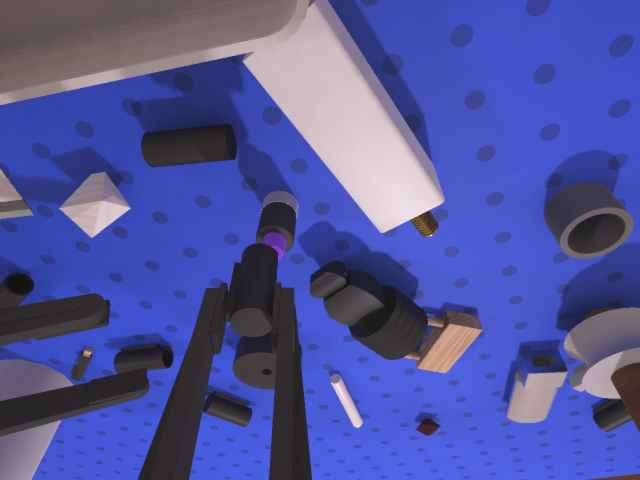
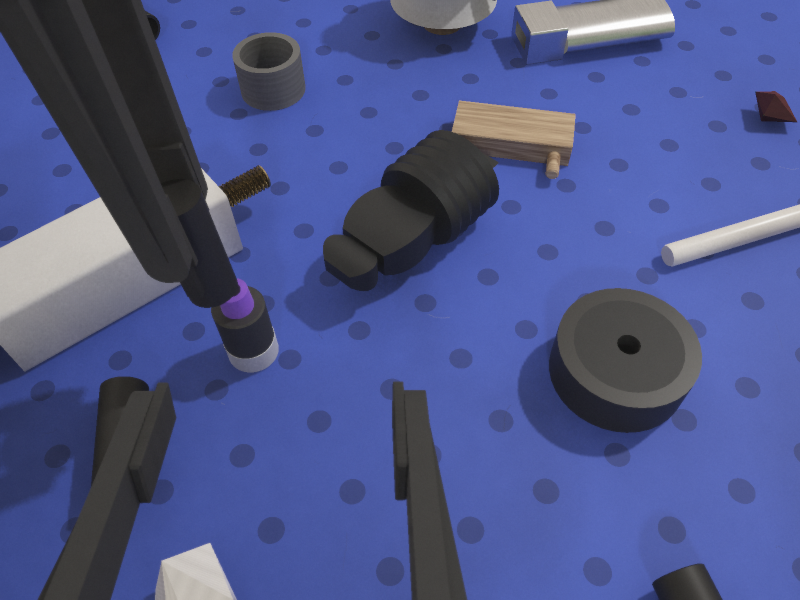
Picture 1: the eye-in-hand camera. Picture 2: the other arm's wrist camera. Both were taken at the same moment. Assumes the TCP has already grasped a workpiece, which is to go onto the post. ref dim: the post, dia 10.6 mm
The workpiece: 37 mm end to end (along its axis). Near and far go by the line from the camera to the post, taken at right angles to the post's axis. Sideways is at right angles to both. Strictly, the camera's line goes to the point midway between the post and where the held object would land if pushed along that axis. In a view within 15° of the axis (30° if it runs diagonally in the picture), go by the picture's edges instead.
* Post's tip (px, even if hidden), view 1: (271, 262)
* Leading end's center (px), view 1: (260, 256)
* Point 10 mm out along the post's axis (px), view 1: (268, 279)
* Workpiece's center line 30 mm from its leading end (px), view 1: (253, 308)
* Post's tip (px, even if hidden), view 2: (228, 279)
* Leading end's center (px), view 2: (213, 289)
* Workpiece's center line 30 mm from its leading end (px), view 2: (180, 217)
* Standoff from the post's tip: 0.8 mm
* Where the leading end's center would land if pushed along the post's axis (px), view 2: (214, 290)
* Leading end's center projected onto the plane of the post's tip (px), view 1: (260, 255)
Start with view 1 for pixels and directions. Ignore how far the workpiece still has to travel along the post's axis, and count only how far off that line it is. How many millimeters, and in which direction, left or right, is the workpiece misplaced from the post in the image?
4.9 mm, left
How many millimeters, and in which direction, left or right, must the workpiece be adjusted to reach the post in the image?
4.9 mm, right
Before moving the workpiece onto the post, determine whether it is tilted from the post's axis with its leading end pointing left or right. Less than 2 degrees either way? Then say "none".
Left
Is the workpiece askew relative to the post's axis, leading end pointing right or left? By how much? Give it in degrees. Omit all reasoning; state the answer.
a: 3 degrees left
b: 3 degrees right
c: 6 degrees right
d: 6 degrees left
a
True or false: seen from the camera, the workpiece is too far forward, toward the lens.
True
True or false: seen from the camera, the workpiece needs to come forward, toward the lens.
False
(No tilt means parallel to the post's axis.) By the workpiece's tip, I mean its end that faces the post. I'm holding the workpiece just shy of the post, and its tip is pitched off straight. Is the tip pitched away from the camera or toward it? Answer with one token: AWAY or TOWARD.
AWAY
